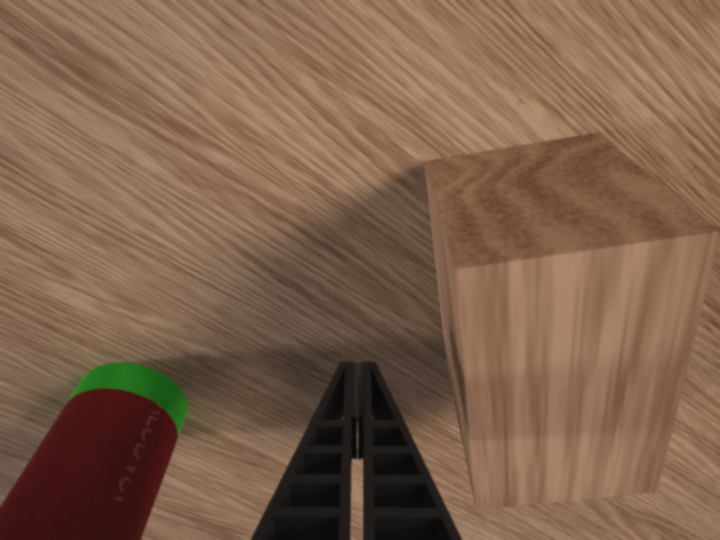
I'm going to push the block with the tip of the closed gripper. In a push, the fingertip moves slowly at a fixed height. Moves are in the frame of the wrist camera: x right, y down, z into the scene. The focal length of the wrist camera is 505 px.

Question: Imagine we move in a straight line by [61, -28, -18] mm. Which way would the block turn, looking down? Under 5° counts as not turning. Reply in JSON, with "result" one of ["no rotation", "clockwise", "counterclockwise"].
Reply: {"result": "clockwise"}
